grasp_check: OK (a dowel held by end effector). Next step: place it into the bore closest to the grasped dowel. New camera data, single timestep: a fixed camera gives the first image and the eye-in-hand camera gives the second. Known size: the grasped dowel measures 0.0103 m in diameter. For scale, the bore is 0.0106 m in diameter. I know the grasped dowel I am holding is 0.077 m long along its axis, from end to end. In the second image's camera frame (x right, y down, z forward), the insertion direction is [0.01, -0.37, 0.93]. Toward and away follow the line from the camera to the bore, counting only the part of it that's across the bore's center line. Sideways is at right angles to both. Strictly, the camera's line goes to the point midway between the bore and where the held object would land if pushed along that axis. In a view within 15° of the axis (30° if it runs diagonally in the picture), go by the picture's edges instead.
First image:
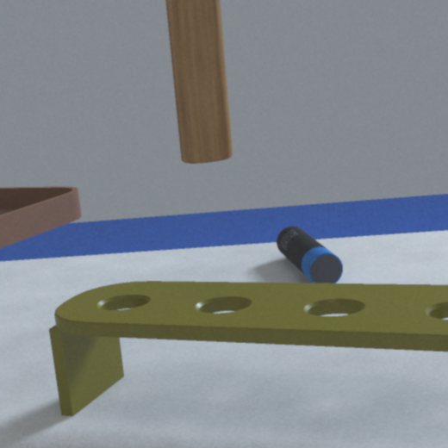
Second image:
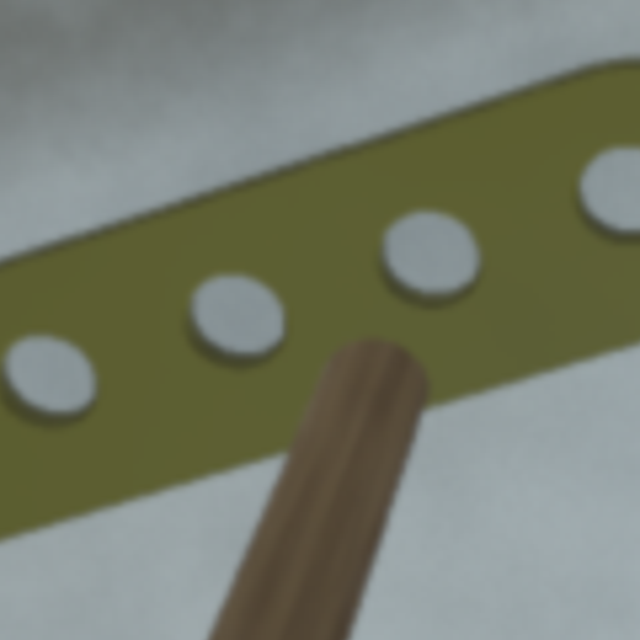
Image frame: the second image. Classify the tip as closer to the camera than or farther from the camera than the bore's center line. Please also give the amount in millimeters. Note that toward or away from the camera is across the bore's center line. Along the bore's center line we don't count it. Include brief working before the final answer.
The second image: tip at (376, 384), bore at (428, 260)
The first image: tip at (207, 159), bore at (223, 304)
Let g be the gap along the axis, d the offset away from the second image's camera, and s the offset to the right in the second image
s ≈ -0.6 mm
In the second image it looks 12.8 mm out along the axis: 0.45 g + 0.89 d = 12.8
In the first image it looks 29.0 mm out along the axis: 0.96 g + 0.12 d + 0.25 s = 29.0
Solving: g = 30.5 mm, d = -1.0 mm
=> Closer, 1.0 mm
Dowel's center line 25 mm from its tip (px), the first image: (195, 28)
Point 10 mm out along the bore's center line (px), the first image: (219, 257)
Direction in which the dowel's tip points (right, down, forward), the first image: [0.11, 0.95, 0.29]
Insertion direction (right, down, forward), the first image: [0.11, 0.95, 0.29]
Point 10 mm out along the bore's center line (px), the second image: (413, 300)
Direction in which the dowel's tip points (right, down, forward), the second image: [0.01, -0.37, 0.93]
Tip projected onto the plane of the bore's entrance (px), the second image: (426, 251)
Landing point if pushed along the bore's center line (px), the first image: (220, 306)
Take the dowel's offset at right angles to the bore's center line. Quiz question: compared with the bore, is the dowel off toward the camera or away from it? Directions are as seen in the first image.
Toward it
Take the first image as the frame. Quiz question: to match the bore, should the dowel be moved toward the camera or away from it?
Away from it
